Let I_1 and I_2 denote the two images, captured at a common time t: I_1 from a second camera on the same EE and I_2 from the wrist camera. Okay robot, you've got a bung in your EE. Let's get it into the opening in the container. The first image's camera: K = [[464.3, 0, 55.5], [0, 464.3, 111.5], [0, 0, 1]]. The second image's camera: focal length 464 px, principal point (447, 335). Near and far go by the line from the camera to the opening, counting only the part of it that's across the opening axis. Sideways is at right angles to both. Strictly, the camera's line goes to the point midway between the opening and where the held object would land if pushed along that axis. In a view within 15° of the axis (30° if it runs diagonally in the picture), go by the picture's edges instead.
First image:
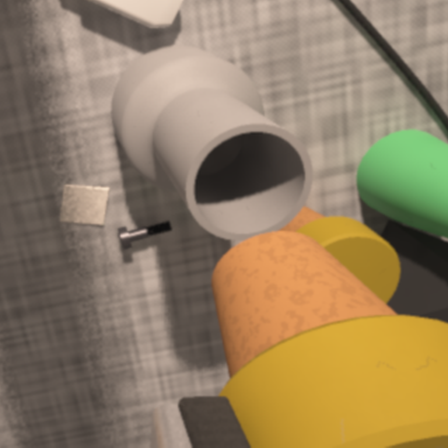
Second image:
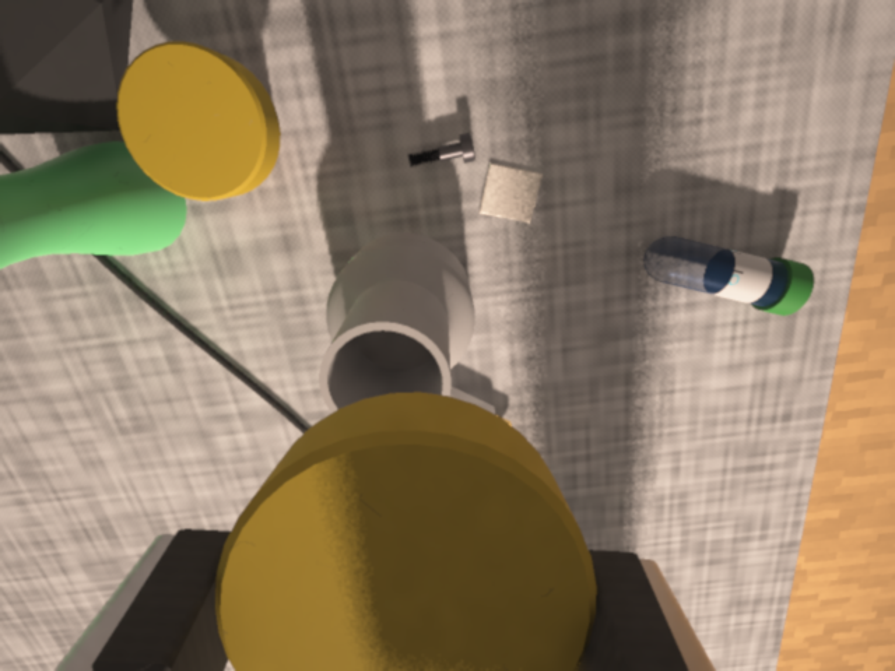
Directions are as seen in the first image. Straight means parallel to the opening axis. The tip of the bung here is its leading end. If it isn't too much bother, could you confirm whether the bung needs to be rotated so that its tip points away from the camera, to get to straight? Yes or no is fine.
Yes
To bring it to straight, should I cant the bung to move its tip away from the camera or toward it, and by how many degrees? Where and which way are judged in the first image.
Tip away from the camera, 9°
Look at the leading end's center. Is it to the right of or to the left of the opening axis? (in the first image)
Left
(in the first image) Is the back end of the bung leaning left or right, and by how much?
Left, 7°
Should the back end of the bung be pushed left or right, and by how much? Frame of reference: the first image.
Right, 7°
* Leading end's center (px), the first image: (268, 275)
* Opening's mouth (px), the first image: (249, 184)
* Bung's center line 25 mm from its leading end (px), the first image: (343, 407)
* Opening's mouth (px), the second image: (385, 383)
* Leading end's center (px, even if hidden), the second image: (420, 454)
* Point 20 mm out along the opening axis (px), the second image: (374, 427)
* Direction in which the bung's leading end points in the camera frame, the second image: [-0.02, -0.18, 0.98]
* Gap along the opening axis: 33.0 mm
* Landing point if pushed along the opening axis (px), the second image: (425, 374)
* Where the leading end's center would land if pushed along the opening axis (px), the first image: (209, 197)
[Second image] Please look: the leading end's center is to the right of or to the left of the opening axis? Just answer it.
Right
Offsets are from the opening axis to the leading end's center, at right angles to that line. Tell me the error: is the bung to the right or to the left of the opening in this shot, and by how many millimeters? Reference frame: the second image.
To the right, 9.7 millimeters
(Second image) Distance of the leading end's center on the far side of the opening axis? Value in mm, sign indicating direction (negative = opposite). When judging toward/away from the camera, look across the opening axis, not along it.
-4.4
